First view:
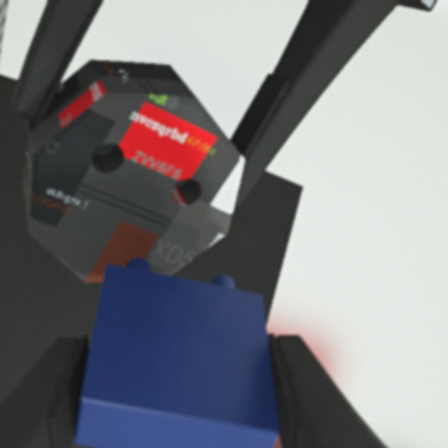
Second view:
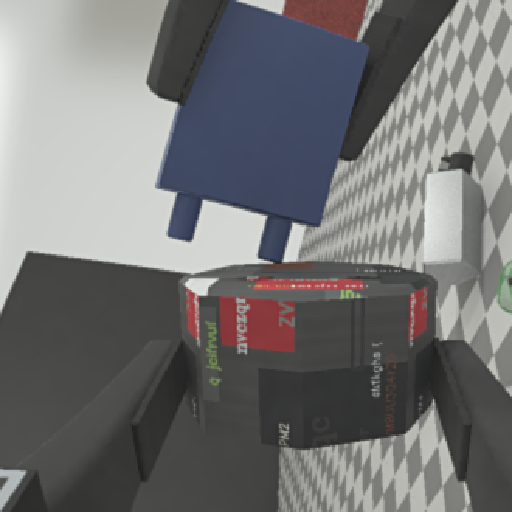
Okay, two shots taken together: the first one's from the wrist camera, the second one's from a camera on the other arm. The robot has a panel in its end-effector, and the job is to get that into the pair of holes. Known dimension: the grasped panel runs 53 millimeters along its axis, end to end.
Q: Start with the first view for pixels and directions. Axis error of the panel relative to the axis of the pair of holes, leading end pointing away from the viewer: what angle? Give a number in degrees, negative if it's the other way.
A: 7

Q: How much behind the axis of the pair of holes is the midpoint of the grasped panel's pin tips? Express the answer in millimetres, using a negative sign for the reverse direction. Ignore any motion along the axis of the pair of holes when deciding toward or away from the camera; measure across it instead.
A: 26.7

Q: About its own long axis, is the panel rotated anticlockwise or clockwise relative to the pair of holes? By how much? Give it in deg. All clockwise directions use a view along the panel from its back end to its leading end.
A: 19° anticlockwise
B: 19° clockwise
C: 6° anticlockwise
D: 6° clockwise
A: A

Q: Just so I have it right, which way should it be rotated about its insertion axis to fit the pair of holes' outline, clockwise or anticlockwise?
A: Clockwise

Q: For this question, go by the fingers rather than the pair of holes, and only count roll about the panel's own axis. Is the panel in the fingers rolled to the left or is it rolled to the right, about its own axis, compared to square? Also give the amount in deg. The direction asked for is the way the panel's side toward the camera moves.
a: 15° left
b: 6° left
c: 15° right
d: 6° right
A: c
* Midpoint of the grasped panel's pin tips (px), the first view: (180, 275)
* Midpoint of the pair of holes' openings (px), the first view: (148, 176)
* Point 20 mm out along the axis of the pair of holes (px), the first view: (169, 220)
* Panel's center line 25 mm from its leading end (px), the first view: (178, 341)
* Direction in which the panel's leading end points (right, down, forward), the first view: [-0.04, -0.66, 0.75]
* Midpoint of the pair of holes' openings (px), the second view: (309, 277)
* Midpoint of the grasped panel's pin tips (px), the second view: (224, 250)
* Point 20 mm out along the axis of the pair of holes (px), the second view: (309, 172)
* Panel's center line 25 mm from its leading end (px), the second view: (253, 141)
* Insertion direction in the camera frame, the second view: [-0.01, 0.96, 0.27]
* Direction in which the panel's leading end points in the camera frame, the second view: [-0.25, 0.96, 0.14]
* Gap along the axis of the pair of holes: 3.6 mm
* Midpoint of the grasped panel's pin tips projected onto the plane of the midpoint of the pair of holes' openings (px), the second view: (224, 267)
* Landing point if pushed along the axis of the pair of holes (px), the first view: (176, 267)

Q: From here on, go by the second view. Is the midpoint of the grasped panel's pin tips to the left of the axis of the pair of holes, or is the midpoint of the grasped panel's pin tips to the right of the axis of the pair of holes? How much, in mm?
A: 17.3 mm left

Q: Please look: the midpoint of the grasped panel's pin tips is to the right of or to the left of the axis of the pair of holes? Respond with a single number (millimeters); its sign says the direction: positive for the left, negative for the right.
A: 17.3

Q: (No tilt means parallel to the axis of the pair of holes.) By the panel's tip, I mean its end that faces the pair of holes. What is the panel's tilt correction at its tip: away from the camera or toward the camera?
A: The tip needs 5° away from the camera.
